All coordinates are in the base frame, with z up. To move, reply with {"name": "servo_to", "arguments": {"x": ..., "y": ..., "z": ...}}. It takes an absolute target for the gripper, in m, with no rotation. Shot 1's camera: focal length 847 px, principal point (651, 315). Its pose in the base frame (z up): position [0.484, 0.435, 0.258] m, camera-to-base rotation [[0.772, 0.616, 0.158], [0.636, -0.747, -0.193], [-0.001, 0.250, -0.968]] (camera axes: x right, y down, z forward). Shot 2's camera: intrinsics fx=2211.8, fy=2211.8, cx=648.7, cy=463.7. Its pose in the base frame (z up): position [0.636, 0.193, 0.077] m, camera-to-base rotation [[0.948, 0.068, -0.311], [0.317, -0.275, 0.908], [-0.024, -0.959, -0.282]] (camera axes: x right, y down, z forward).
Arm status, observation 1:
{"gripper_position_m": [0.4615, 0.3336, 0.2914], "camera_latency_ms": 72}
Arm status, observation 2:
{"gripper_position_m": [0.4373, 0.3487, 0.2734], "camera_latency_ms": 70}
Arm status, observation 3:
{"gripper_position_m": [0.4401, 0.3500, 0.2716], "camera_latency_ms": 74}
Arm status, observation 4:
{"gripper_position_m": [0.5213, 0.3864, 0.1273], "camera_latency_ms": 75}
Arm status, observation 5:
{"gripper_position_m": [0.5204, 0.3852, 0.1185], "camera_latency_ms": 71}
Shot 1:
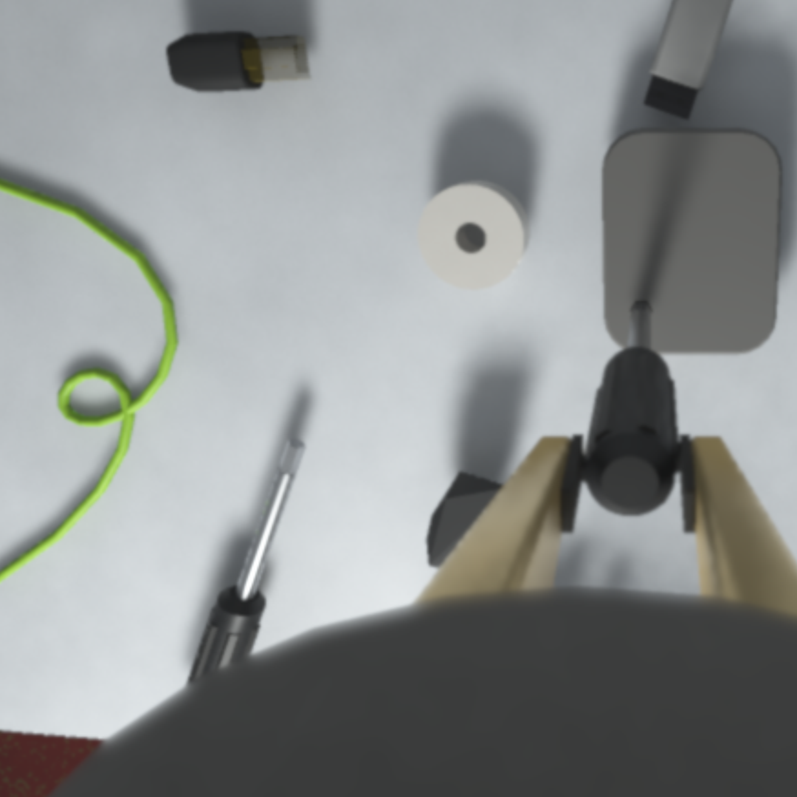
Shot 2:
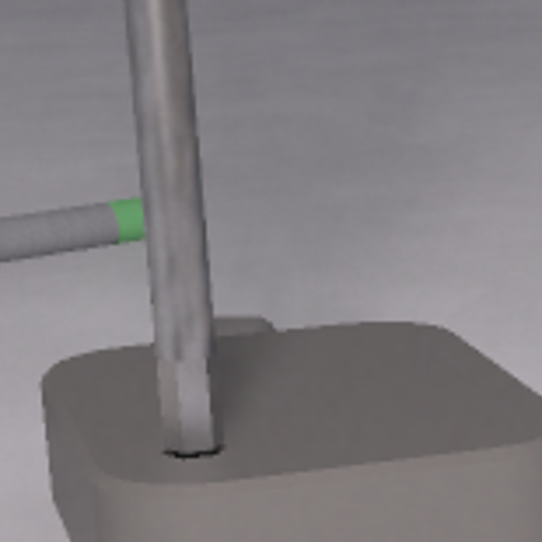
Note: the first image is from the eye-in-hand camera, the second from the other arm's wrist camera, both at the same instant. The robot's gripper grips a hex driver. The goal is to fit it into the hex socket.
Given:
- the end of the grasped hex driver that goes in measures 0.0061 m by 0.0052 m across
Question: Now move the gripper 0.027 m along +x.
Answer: {"name": "servo_to", "arguments": {"x": 0.5474, "y": 0.3852, "z": 0.1185}}
